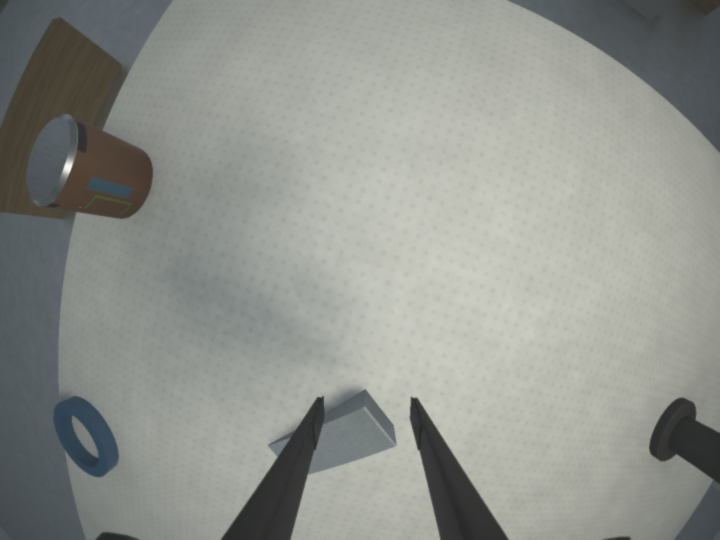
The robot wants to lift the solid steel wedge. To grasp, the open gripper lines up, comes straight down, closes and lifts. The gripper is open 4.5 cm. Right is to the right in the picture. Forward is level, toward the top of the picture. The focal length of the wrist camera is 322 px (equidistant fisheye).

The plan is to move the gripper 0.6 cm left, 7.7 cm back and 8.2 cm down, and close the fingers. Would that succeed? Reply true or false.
false

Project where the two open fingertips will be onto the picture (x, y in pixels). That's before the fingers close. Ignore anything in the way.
(333, 444) and (386, 445)

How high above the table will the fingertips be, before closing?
1.9 cm

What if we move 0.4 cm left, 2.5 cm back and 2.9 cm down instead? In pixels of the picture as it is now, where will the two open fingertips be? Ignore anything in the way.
(325, 422) and (397, 423)

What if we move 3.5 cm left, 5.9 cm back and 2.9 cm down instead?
(282, 460) and (347, 464)
